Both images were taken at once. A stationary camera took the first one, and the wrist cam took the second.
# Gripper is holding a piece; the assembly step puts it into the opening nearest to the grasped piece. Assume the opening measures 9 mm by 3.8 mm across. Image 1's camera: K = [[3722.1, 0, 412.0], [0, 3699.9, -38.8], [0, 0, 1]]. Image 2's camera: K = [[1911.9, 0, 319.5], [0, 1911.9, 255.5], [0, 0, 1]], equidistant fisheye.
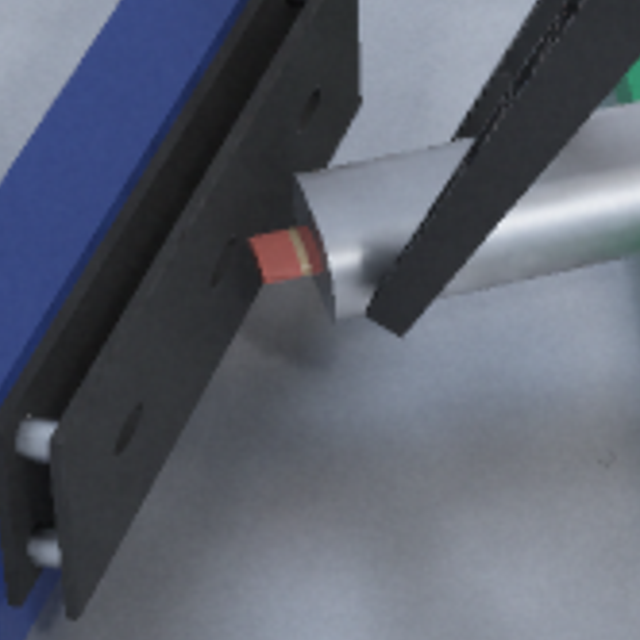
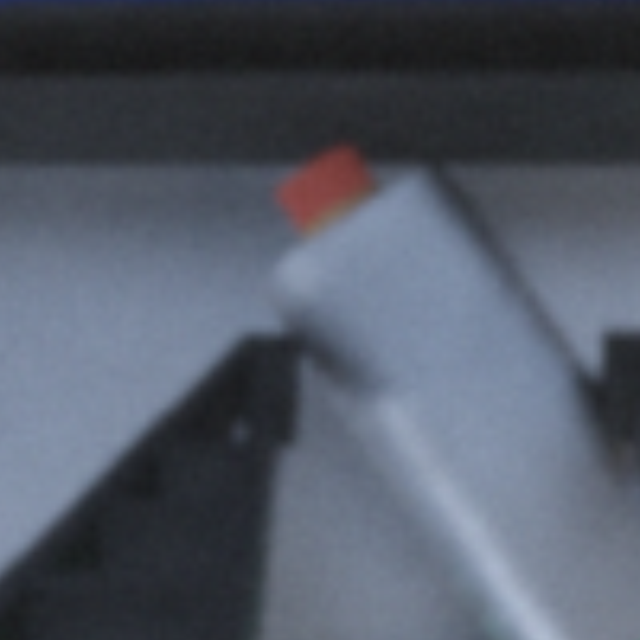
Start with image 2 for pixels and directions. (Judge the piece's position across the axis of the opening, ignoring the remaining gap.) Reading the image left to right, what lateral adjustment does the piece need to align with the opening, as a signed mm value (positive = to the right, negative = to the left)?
-1.7 mm
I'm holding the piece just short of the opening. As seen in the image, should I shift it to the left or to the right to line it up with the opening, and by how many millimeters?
To the left, 1.7 mm
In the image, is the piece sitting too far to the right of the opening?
Yes
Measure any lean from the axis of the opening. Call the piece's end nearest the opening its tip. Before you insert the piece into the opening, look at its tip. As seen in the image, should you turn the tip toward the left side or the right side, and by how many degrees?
The right side, 33 degrees
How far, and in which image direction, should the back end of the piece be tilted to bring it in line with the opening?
33° to the left
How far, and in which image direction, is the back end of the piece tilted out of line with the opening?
33° to the right
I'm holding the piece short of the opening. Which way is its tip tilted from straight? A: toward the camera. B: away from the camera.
B
